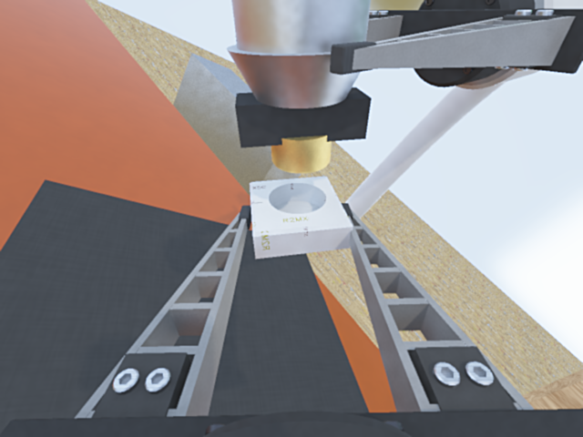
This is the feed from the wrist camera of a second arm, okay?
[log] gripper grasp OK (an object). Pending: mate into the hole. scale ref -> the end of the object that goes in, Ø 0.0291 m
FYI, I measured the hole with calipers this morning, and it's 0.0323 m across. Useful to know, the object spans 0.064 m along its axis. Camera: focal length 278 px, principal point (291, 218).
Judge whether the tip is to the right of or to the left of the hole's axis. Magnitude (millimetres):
Right, 1.8 mm
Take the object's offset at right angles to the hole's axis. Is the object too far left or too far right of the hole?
right
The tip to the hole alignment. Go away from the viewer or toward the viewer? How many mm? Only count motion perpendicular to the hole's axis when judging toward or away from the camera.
Away, 2.4 mm
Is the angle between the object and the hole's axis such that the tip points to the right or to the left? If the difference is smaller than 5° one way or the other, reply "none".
none
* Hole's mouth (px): (297, 197)
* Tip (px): (301, 160)
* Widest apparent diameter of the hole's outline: 58 px
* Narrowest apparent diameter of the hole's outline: 31 px
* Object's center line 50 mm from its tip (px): (300, 43)
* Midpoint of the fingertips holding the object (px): (278, 51)
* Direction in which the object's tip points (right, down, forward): [0.02, 0.80, 0.60]
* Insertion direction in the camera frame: [0.01, 0.80, 0.60]
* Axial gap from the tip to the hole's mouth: 23.3 mm
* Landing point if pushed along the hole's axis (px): (300, 199)
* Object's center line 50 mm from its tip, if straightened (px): (302, 42)
